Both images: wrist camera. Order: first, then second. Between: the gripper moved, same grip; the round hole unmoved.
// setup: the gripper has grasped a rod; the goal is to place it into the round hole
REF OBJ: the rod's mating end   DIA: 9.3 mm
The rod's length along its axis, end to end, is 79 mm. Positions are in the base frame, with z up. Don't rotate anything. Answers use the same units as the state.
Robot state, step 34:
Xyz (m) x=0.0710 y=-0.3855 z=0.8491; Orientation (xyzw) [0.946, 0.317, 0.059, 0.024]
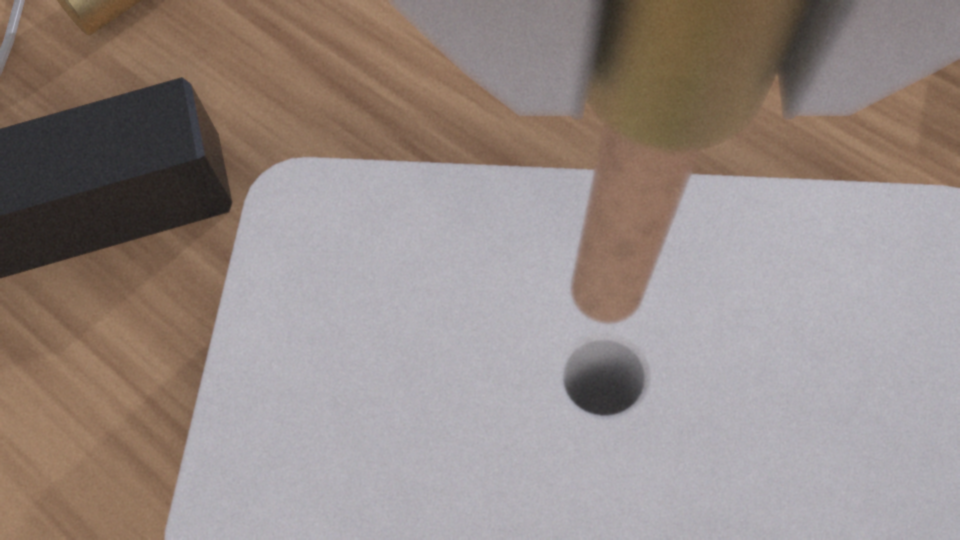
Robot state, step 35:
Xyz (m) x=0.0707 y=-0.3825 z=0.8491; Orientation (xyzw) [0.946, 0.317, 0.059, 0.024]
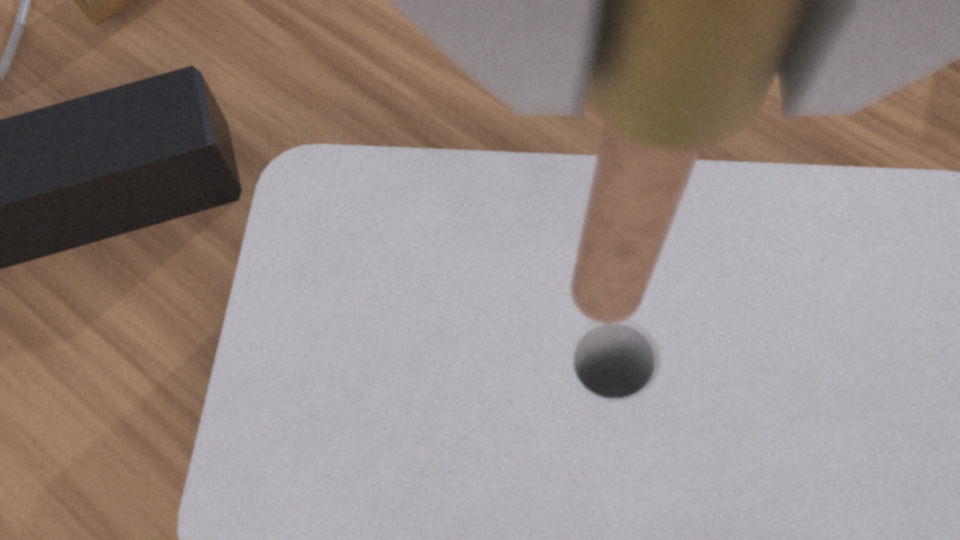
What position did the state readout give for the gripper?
x=0.0707 y=-0.3825 z=0.8491
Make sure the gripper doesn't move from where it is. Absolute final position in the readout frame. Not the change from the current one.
x=0.0707 y=-0.3825 z=0.8491
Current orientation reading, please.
[0.946, 0.317, 0.059, 0.024]
